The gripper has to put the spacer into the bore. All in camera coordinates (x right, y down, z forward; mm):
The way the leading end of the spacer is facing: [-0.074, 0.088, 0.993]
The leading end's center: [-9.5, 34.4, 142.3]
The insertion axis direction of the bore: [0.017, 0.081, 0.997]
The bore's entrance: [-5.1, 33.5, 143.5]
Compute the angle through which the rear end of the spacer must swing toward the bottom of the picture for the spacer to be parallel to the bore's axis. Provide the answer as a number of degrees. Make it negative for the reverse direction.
0
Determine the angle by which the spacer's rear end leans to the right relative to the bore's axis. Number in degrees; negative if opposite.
5
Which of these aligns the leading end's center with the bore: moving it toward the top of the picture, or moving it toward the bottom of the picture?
Up
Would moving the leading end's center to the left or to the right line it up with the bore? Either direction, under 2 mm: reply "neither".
Right
